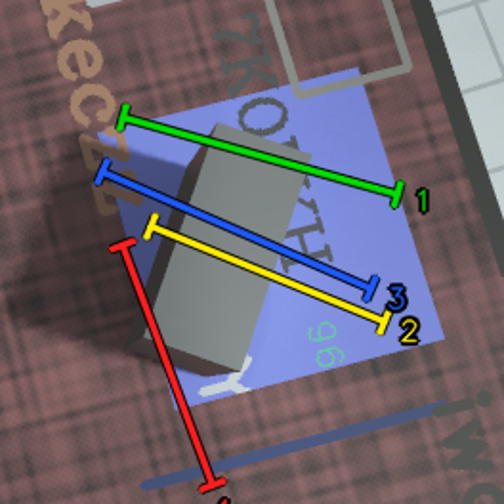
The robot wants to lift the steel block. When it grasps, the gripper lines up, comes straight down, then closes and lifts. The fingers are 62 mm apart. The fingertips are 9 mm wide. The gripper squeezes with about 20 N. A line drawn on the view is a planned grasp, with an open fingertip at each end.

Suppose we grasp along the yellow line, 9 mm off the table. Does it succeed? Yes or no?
Yes
